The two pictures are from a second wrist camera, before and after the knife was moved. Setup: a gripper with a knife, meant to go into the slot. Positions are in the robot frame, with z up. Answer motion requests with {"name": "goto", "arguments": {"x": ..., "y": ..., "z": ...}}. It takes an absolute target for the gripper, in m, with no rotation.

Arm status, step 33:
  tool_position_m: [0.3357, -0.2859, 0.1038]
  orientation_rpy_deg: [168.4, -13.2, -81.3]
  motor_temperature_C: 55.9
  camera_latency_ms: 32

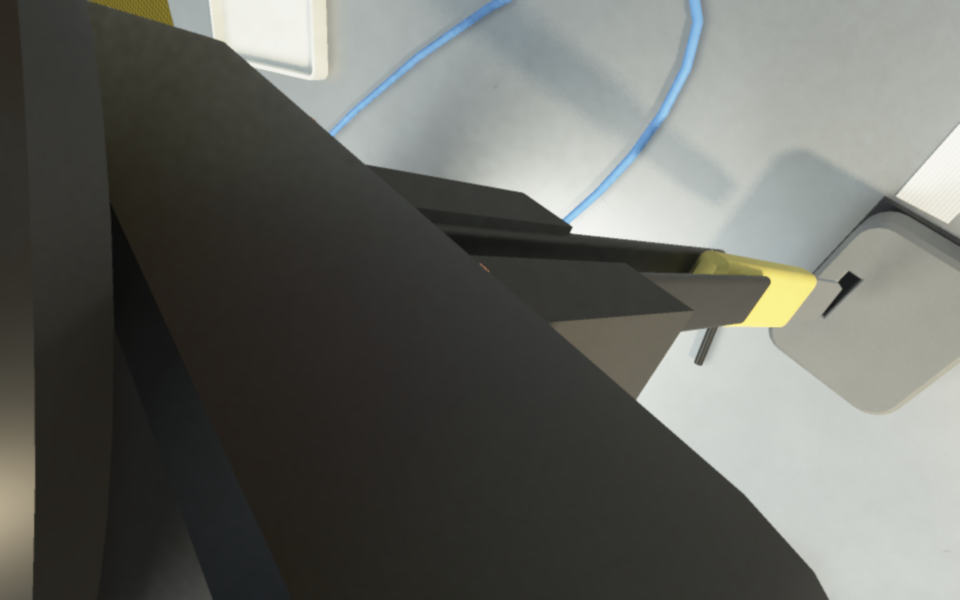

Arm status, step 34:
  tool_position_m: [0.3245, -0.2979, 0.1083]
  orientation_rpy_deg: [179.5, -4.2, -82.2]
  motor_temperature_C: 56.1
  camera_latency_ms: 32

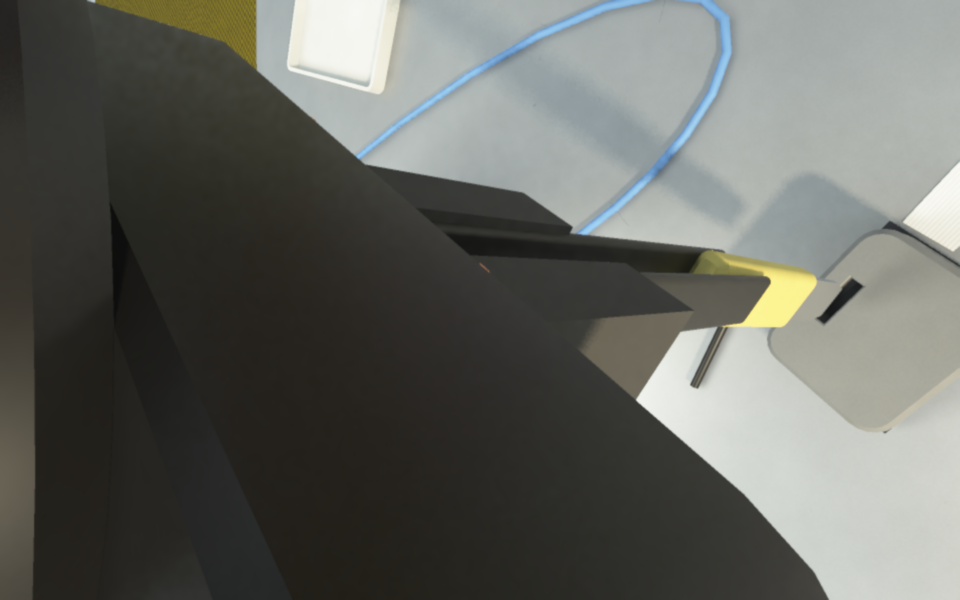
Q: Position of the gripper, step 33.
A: [0.3357, -0.2859, 0.1038]
